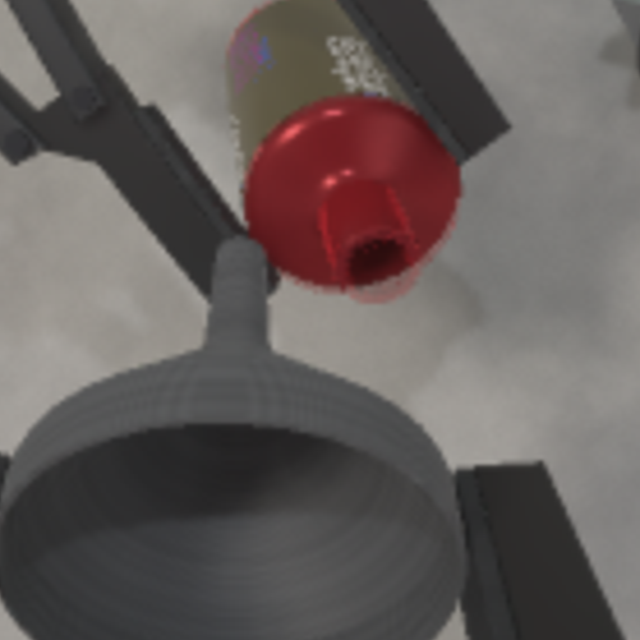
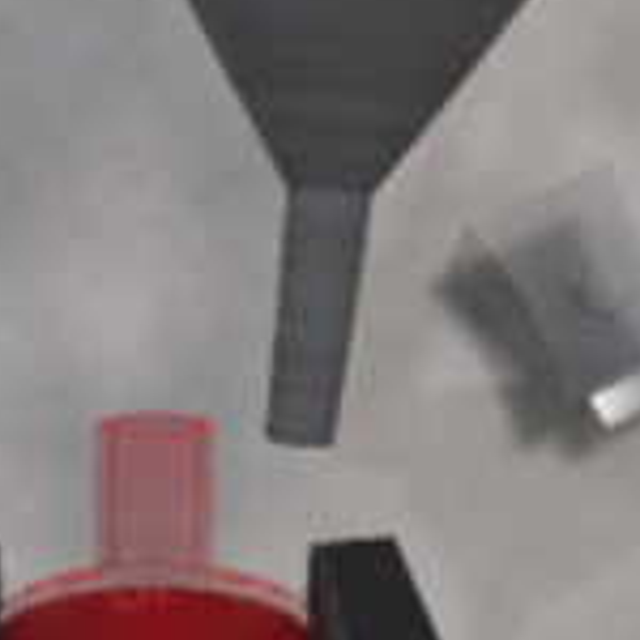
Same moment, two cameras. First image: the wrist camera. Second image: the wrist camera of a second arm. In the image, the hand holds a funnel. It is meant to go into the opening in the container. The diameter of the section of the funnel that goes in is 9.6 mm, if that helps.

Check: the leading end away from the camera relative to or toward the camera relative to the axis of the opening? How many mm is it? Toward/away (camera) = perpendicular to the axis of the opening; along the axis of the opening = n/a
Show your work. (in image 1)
Image 1: leading end at (240, 257), opening at (378, 267)
Image 2: leading end at (299, 441), opening at (154, 424)
Let g be the gap along the axis, d the offset away from image 1's camera, and s the offset to the right in image 1
s ≈ -20.6 mm
In image 1 it looks -8.6 mm out along the axis: 0.48 g + 0.87 d + 0.09 s = -8.6
In image 2 it looks -2.3 mm out along the axis: 0.97 g + 0.22 d + 0.09 s = -2.3
Solving: g = 1.5 mm, d = -8.6 mm
Answer: toward, 8.6 mm
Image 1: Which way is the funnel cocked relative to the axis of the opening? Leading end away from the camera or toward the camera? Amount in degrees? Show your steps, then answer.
If it were straight, the funnel would be seen about 27° from end-on
It's seen about 33° from end-on
Its rear end leans 33 - 27 = 6° away from the camera, so its leading end points toward the camera
Answer: toward, 6°
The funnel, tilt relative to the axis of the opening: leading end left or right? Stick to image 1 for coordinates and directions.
right
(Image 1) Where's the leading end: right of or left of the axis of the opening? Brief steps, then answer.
Leading end at (240, 257), opening at (378, 267)
Gap along the axis ≈ 1.6 mm
Pushed straight in, it lands at (240, 253)
Its miss has a component of 131.3 px left
Scale that way ≈ 6.36 px/mm
Offset = 131.3 / 6.36 = 20.6 mm
Answer: left
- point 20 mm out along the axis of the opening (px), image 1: (401, 328)
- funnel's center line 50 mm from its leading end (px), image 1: (231, 472)
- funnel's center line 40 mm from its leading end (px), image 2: (340, 86)
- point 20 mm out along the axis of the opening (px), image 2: (154, 267)
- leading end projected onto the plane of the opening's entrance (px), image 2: (299, 454)
